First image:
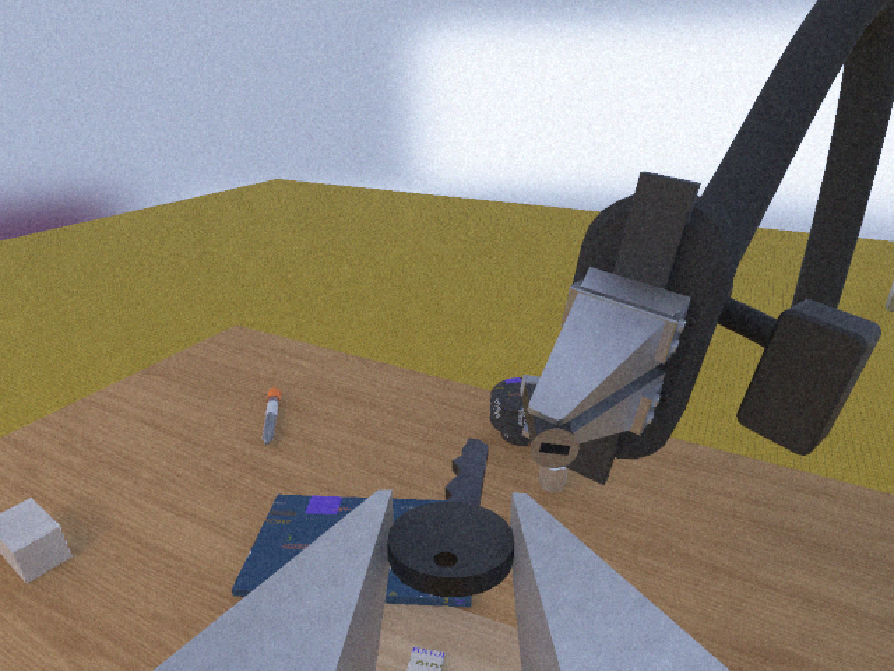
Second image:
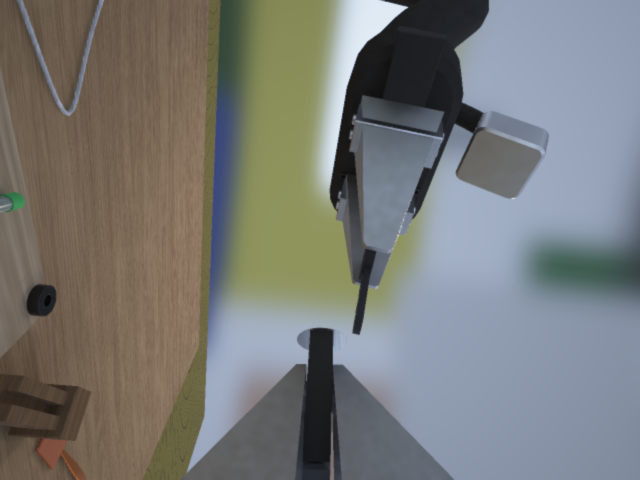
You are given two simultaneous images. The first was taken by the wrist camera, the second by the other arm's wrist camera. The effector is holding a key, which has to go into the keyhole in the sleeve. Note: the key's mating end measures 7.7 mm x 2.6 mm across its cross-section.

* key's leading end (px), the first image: (473, 443)
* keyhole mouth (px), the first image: (554, 448)
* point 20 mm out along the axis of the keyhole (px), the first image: (567, 496)
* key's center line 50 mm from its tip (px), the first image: (443, 578)
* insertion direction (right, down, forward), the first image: [0.02, -0.42, 0.91]
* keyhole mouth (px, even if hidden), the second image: (322, 340)
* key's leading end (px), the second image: (356, 332)
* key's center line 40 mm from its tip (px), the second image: (368, 257)
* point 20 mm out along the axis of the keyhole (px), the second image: (324, 281)
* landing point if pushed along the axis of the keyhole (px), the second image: (357, 382)
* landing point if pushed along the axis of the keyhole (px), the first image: (471, 405)

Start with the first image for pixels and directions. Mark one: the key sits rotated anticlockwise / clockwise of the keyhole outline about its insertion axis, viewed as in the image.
anticlockwise

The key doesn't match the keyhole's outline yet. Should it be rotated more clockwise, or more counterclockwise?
It should be rotated more clockwise.

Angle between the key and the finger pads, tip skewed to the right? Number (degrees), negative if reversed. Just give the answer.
7

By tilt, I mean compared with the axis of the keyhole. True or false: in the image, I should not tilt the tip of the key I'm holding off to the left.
False

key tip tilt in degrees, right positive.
5

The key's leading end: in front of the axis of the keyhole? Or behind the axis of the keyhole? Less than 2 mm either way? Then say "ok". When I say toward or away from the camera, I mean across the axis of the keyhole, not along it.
in front

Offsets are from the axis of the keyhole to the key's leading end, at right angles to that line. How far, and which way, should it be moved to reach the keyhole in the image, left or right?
20.8 mm right

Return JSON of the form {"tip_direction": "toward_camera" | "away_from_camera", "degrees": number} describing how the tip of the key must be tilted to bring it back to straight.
{"tip_direction": "toward_camera", "degrees": 11}
